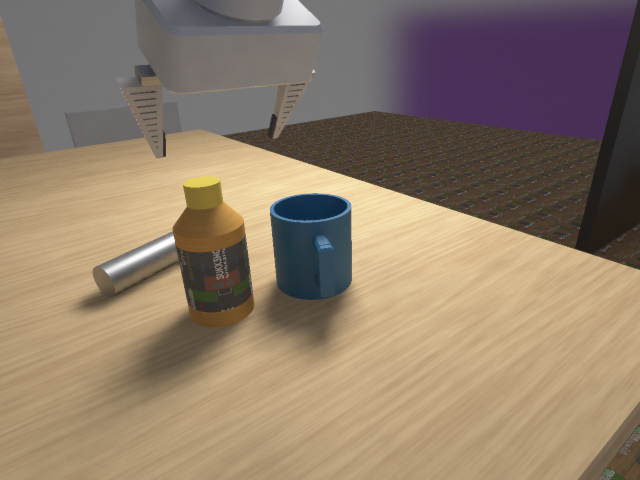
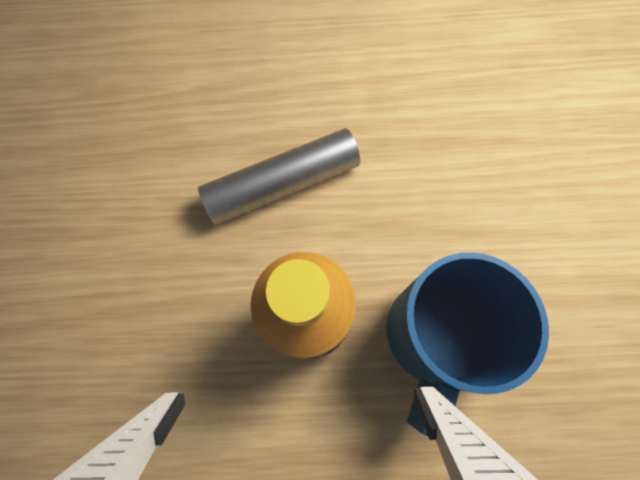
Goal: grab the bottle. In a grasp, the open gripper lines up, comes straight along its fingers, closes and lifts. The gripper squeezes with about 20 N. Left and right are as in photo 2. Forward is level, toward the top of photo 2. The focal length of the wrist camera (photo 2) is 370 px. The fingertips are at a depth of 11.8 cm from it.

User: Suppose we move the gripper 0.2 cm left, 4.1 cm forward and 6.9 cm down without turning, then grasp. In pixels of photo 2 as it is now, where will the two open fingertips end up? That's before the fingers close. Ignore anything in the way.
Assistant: [238, 303] and [375, 300]

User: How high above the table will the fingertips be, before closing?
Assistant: 8.0 cm

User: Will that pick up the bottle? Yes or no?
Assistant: Yes

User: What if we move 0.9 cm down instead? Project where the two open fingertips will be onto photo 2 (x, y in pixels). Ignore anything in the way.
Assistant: [195, 396] and [407, 391]

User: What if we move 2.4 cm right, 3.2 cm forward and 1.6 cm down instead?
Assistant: [270, 305] and [459, 300]
